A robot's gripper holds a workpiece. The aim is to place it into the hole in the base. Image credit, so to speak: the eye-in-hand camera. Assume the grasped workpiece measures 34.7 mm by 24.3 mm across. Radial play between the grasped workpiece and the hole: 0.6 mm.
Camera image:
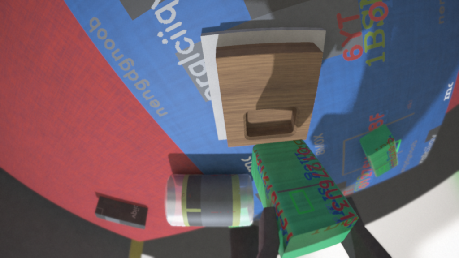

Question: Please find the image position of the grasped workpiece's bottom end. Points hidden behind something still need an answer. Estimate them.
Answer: x=277, y=157

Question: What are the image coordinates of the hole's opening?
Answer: x=271, y=124

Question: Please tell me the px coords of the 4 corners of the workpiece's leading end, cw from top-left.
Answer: x=252, y=144, x=304, y=138, x=298, y=167, x=250, y=174

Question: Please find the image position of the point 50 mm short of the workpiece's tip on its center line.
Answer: x=309, y=218

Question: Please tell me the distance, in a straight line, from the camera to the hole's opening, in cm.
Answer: 14.9 cm

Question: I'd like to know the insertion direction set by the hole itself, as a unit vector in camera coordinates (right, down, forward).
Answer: [-0.04, -0.69, 0.72]

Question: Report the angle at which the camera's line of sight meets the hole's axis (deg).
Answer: 44.4 degrees

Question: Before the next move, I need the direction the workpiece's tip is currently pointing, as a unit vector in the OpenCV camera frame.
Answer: [-0.15, -0.50, 0.85]

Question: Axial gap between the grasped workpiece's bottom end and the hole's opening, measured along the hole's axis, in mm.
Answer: 24.5 mm

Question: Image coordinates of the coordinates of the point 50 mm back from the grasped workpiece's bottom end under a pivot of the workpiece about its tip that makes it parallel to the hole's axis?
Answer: x=293, y=231

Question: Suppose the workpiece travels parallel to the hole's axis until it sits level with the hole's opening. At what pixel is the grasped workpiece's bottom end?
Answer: x=271, y=130

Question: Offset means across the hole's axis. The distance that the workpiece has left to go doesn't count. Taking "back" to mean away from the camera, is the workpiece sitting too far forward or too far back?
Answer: too far back

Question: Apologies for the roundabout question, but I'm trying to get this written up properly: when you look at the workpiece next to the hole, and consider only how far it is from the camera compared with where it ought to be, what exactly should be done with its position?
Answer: Move it closer to the camera

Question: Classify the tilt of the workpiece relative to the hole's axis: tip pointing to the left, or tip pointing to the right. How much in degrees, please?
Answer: left, 10.5 degrees

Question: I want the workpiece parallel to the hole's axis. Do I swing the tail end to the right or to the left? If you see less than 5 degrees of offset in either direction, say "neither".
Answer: left

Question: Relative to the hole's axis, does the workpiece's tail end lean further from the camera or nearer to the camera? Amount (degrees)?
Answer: nearer, 10.5 degrees

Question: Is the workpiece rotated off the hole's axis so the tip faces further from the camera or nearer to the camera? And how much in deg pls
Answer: further, 10.5 degrees

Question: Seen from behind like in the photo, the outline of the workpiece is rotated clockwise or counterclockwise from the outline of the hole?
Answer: clockwise

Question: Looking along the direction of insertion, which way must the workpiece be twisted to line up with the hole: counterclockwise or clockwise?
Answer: counterclockwise

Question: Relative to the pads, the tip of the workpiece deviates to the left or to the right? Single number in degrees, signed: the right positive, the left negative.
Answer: -6.5

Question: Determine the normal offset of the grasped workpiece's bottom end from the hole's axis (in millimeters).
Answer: 6.4 mm
